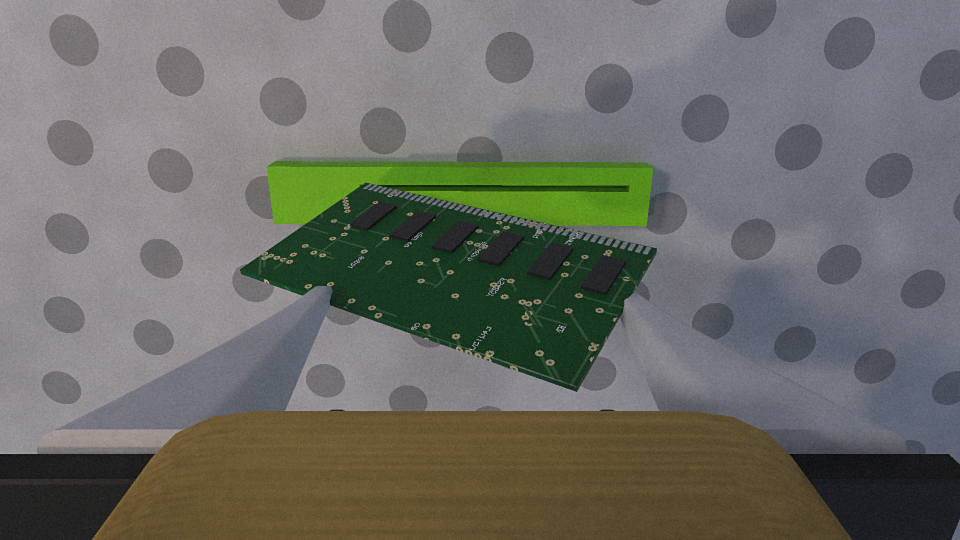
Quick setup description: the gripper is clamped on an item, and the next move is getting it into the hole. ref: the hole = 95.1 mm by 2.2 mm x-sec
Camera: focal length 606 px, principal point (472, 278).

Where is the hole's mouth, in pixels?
(494, 188)
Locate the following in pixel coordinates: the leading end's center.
(494, 213)
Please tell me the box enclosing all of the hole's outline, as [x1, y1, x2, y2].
[364, 184, 624, 191]
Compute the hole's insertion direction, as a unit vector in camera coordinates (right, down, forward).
[0.02, -0.38, 0.93]
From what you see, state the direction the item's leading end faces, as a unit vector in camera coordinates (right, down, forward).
[0.50, -0.54, 0.68]
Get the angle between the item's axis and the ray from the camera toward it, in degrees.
41.3
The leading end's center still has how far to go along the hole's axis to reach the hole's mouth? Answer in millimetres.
Can't tell exactly from nearly end-on: about 22 to 45 mm. A side view would settle it.
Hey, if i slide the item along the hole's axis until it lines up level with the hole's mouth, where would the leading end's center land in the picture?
(492, 181)
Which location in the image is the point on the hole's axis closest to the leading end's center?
(496, 221)
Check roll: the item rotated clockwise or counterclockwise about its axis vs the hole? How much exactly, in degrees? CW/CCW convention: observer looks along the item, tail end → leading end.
0.0°
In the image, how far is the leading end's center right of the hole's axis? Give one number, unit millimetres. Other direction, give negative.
-1
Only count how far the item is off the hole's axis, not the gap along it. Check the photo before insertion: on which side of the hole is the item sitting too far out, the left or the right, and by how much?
The left, 1 mm
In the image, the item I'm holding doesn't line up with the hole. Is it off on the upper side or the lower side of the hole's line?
upper
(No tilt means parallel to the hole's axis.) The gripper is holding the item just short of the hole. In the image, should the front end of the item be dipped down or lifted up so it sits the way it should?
down
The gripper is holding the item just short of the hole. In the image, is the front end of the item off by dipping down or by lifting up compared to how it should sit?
up
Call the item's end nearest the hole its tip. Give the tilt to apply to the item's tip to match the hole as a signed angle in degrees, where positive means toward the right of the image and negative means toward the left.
-29.1°
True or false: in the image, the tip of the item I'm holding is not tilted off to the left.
True
